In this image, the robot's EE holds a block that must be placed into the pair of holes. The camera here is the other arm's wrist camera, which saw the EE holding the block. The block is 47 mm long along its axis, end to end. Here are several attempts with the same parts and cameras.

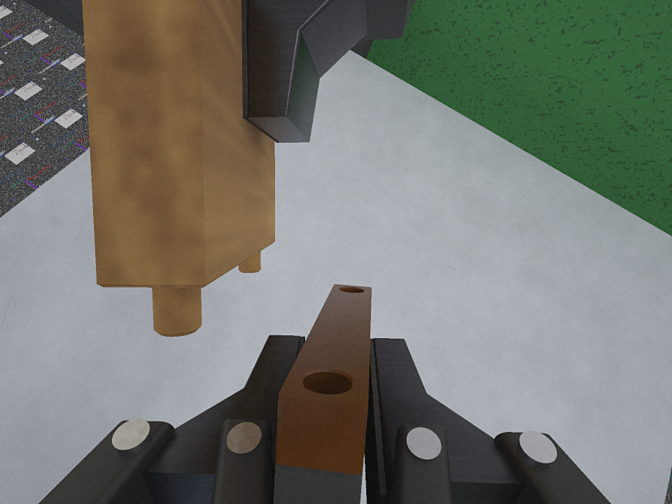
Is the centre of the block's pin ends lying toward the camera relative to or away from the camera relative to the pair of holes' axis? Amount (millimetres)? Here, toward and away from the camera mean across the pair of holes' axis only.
away, 5.7 mm
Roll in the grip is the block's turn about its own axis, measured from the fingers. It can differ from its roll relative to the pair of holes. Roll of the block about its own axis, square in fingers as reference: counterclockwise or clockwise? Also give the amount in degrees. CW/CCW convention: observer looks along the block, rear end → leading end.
counterclockwise, 8 degrees
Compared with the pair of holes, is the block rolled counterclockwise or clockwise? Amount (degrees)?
counterclockwise, 8 degrees
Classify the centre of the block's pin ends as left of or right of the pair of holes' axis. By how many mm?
left, 21.4 mm
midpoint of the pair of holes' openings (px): (343, 319)
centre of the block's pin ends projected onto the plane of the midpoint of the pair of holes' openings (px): (225, 307)
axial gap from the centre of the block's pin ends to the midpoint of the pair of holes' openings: 3.0 mm

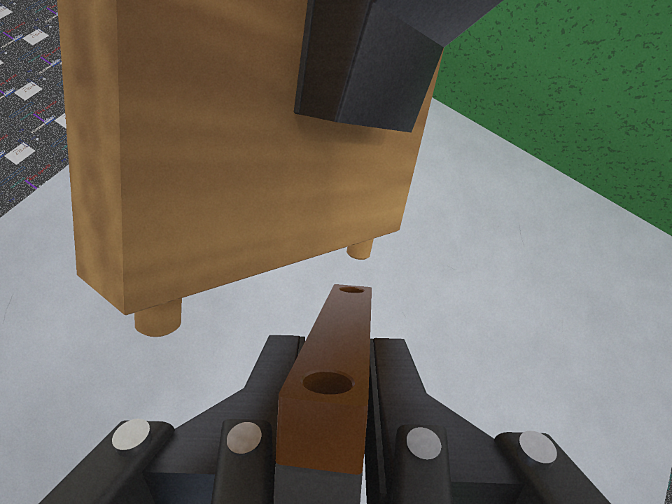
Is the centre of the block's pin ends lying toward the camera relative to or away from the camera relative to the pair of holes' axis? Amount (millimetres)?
away, 1.7 mm
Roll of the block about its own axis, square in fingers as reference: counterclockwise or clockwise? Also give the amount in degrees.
0 degrees
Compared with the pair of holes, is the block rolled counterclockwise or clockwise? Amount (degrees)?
clockwise, 29 degrees
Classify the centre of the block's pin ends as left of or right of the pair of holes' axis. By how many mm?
left, 10.8 mm
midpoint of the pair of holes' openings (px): (343, 319)
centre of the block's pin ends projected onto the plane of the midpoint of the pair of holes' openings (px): (283, 313)
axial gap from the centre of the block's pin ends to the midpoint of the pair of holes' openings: 5.8 mm

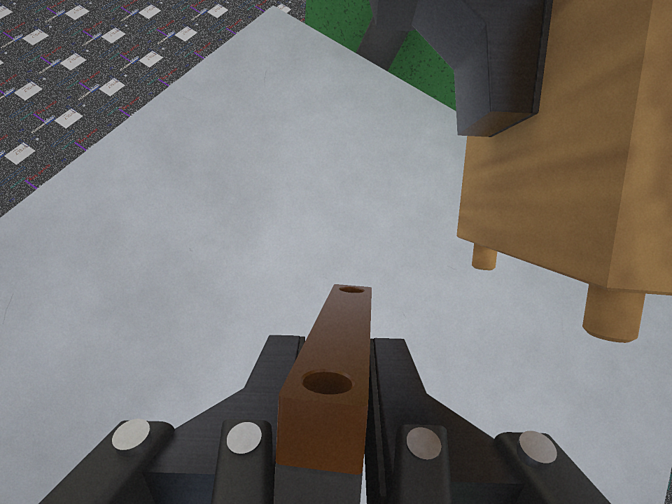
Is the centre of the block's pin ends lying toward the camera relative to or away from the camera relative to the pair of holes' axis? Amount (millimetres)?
away, 11.0 mm
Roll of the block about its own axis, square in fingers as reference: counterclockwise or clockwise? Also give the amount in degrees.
0 degrees
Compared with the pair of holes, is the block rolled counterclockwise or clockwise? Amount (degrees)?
counterclockwise, 2 degrees
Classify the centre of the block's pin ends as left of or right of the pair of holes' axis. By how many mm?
right, 30.7 mm
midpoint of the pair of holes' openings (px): (343, 319)
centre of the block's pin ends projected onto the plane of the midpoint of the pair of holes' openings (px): (519, 326)
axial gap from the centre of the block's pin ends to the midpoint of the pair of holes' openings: 6.8 mm

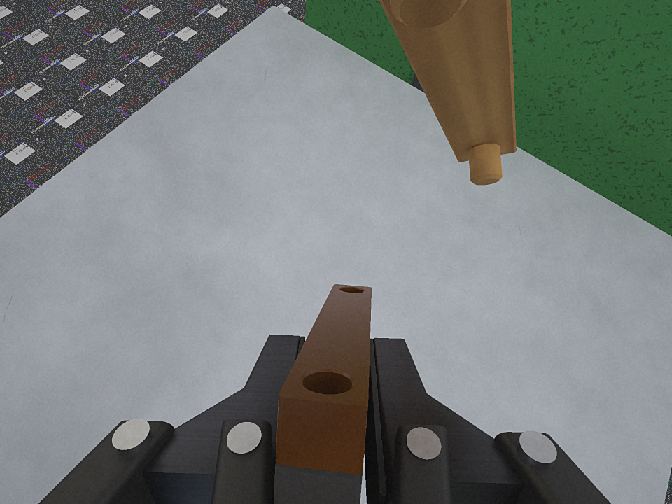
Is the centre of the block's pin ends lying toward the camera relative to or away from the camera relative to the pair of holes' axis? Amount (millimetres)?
toward, 13.6 mm
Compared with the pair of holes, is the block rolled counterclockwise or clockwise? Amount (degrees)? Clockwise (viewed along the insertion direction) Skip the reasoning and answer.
clockwise, 20 degrees
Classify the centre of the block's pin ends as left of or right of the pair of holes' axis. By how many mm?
right, 16.2 mm
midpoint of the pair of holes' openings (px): (343, 319)
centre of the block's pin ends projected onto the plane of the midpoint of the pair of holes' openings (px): (446, 361)
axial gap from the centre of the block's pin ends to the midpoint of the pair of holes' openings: 30.3 mm

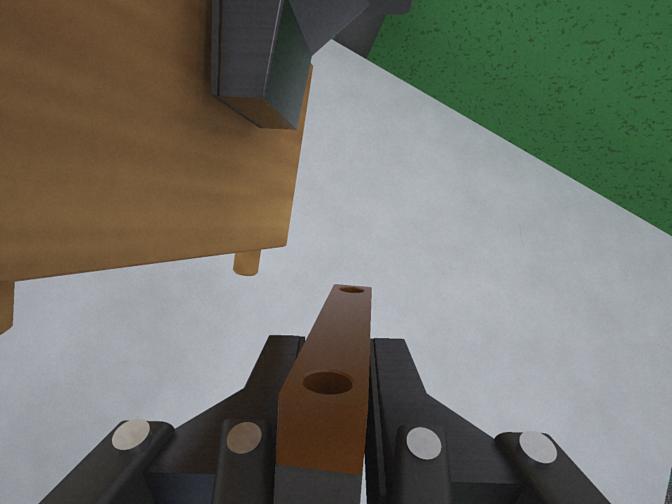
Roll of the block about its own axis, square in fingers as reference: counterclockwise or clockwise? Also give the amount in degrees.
clockwise, 16 degrees
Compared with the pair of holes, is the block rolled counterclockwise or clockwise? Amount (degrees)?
clockwise, 16 degrees
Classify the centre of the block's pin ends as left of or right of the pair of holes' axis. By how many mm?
left, 30.9 mm
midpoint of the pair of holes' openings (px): (343, 319)
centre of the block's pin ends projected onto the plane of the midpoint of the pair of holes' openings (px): (159, 317)
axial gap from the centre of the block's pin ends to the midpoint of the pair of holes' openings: 4.2 mm

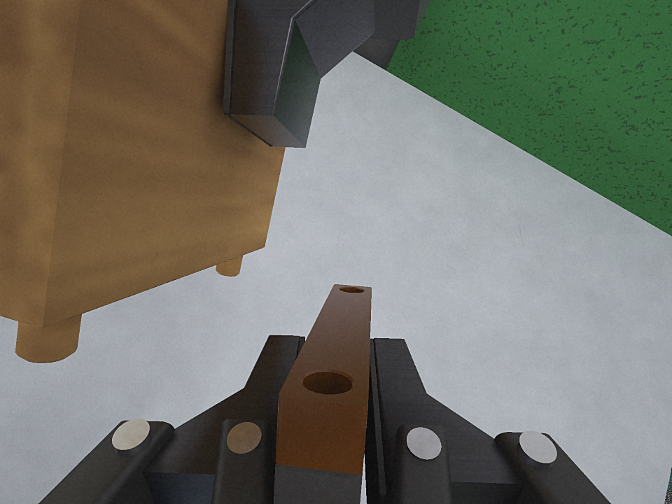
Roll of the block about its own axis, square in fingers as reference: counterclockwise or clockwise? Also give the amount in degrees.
0 degrees
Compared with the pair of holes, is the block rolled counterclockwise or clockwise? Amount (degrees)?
clockwise, 2 degrees
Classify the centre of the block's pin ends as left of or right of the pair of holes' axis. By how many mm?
left, 30.1 mm
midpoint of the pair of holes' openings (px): (343, 319)
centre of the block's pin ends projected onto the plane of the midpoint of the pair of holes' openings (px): (169, 312)
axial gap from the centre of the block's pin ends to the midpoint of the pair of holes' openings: 2.2 mm

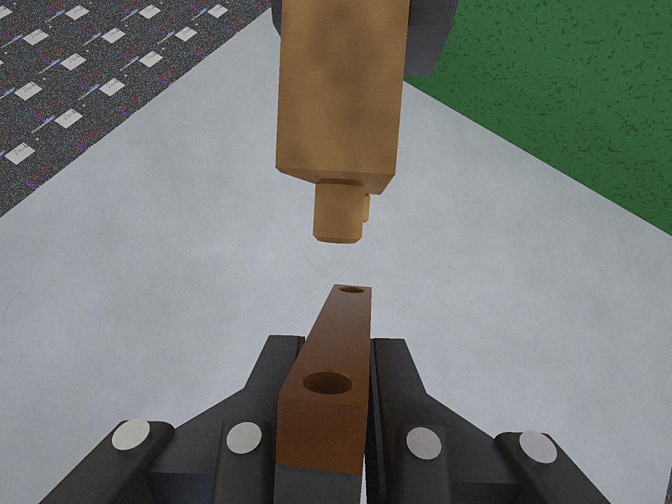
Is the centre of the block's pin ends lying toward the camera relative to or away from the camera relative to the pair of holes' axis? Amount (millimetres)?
0.0 mm
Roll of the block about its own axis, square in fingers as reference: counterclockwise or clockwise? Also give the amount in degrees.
0 degrees
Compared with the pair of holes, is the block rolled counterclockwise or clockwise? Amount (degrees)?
0 degrees
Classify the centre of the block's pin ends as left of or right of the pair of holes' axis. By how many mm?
0.0 mm
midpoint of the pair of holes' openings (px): (343, 319)
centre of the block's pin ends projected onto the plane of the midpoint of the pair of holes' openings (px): (343, 319)
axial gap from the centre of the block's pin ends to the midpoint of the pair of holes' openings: 16.3 mm
